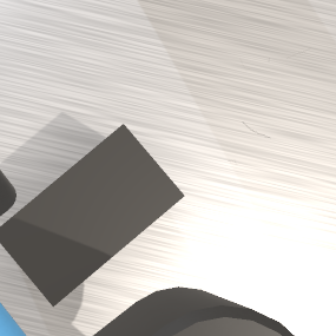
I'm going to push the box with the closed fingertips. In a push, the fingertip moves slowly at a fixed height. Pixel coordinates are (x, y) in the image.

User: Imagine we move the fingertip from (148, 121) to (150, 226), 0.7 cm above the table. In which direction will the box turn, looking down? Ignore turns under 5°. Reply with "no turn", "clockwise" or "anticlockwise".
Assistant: clockwise
